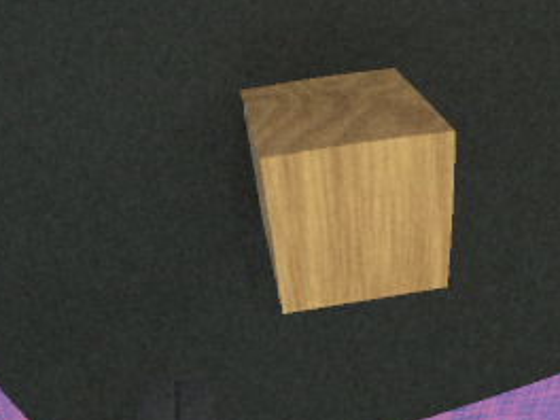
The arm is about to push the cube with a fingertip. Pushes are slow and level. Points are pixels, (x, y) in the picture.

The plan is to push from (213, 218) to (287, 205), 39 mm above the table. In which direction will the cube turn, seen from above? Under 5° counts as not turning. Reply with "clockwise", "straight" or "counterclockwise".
straight
